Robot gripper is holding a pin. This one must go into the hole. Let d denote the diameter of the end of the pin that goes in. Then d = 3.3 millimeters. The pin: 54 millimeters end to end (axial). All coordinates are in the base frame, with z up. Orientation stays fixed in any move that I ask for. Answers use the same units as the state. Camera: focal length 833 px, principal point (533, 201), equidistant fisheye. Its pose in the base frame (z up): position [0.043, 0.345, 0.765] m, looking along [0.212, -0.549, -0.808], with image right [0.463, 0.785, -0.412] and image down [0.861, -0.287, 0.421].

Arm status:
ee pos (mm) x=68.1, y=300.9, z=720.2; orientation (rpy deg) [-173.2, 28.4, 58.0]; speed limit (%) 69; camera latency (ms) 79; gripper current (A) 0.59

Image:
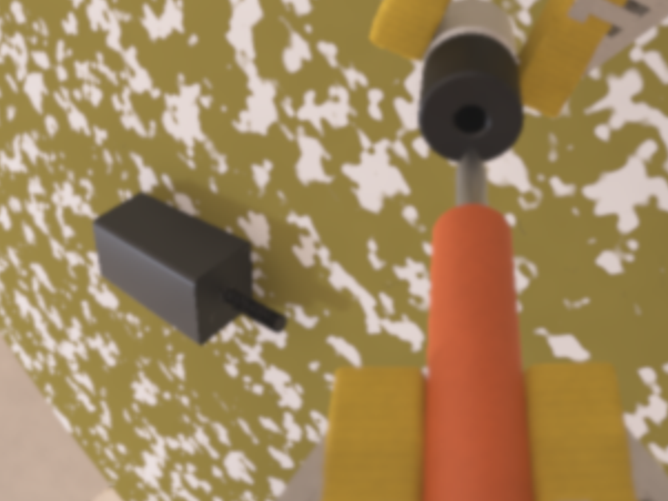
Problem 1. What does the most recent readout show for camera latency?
79 ms
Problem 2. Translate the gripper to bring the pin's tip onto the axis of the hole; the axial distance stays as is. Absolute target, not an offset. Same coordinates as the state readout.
x=65.5, y=302.7, z=720.5
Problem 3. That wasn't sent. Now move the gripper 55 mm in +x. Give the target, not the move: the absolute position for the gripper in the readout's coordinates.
x=123.1, y=300.9, z=720.2
